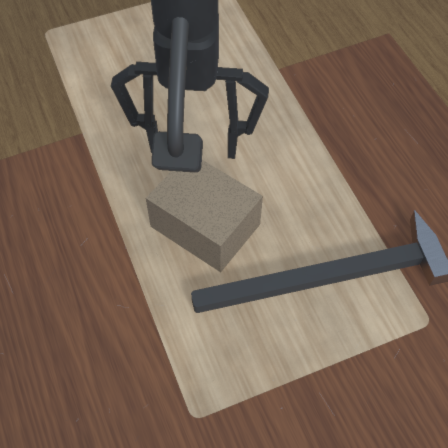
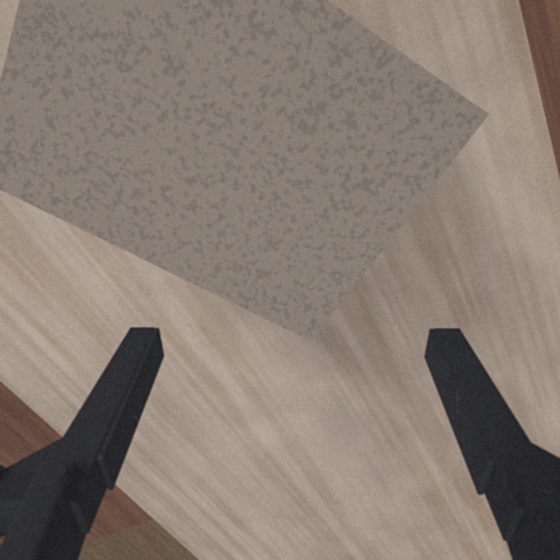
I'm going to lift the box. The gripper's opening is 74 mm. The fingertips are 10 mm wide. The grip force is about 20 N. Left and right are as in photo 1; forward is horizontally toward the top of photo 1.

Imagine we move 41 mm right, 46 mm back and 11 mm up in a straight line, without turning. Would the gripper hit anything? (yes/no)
no
